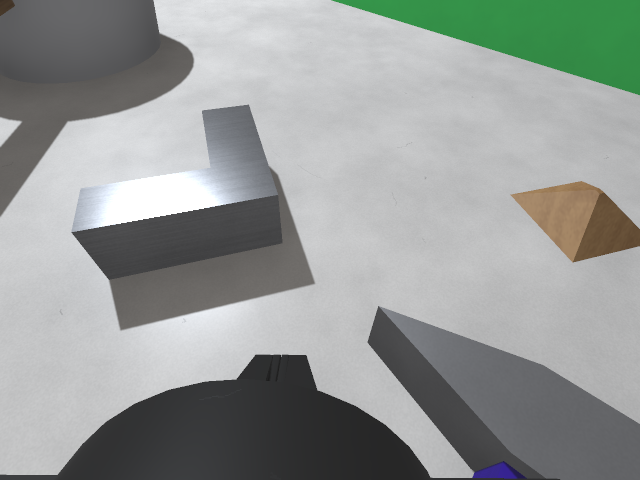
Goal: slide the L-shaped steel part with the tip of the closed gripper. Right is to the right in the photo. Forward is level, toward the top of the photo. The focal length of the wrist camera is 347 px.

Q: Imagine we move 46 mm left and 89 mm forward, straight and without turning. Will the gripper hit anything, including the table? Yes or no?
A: Yes
